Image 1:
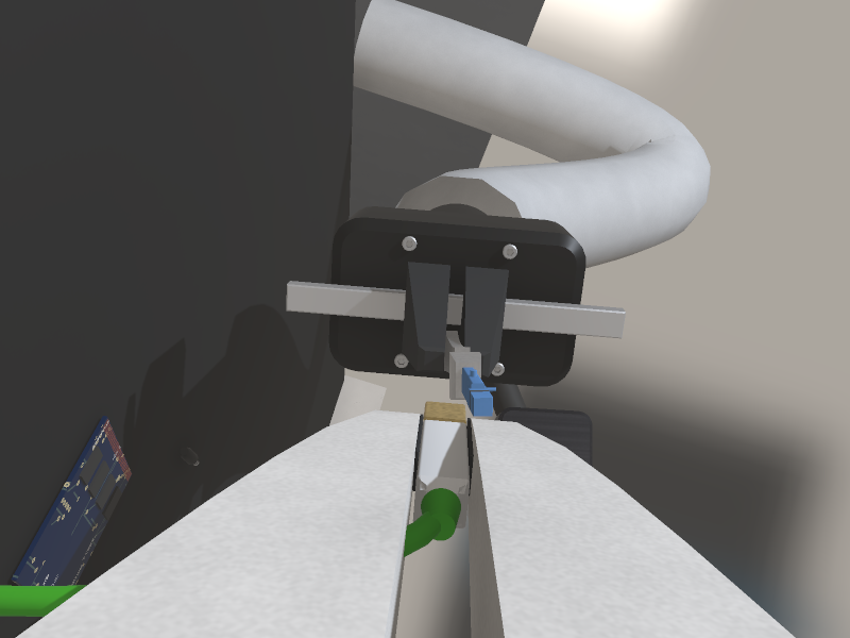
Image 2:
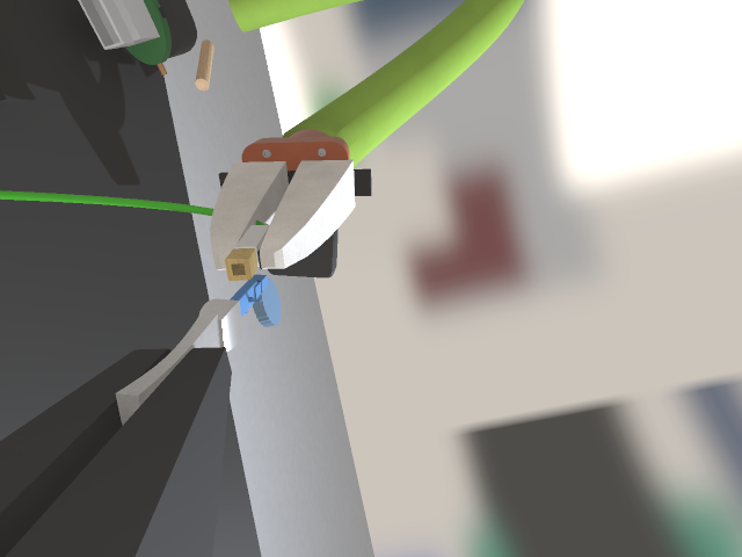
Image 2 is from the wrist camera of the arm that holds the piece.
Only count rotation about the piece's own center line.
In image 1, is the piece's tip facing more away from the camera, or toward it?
Toward
